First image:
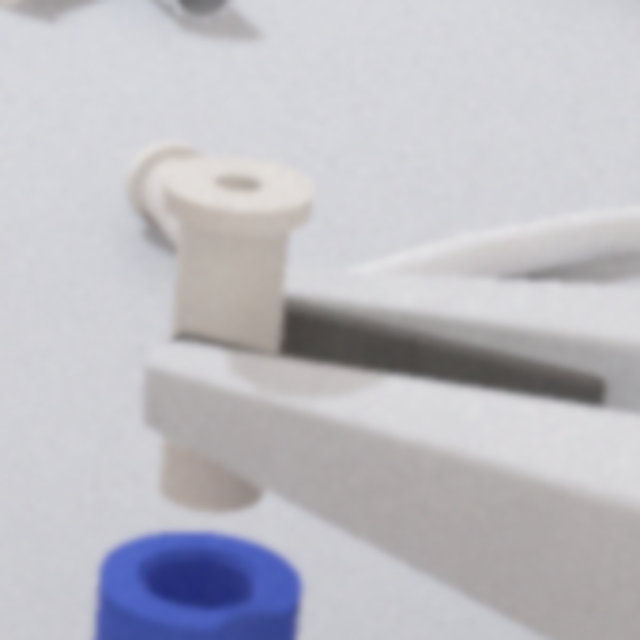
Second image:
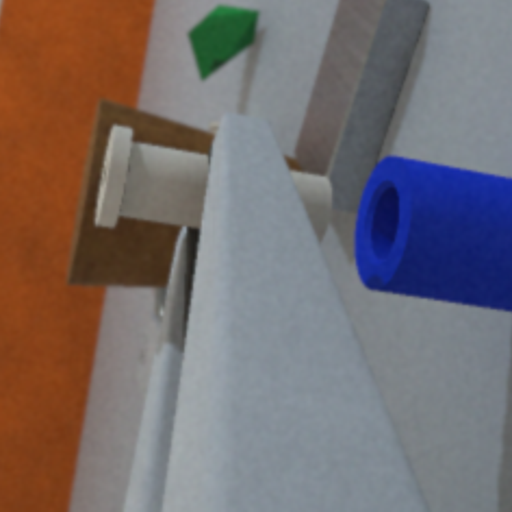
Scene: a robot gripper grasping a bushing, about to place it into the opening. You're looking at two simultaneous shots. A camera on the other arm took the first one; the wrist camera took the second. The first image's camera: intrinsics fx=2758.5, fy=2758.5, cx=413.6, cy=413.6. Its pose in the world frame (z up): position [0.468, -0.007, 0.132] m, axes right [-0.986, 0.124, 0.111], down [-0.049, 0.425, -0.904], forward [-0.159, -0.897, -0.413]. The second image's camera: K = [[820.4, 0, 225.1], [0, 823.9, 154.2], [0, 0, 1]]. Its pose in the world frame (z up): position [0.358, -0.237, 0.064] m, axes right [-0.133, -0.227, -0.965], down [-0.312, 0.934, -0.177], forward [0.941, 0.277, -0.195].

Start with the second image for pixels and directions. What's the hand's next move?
It's lined up and straight, so push it straight in.
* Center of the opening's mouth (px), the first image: (200, 577)
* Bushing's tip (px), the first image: (210, 488)
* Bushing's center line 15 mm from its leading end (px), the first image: (226, 317)
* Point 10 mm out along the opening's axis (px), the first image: (210, 468)
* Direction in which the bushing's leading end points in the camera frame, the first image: [-0.11, 0.90, 0.41]
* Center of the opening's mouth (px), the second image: (380, 222)
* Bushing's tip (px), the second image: (319, 211)
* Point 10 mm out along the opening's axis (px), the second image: (304, 209)
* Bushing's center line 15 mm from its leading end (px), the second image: (199, 191)
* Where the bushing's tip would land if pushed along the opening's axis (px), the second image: (381, 222)
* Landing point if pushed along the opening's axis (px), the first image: (202, 577)
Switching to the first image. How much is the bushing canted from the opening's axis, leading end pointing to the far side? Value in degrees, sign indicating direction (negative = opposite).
0
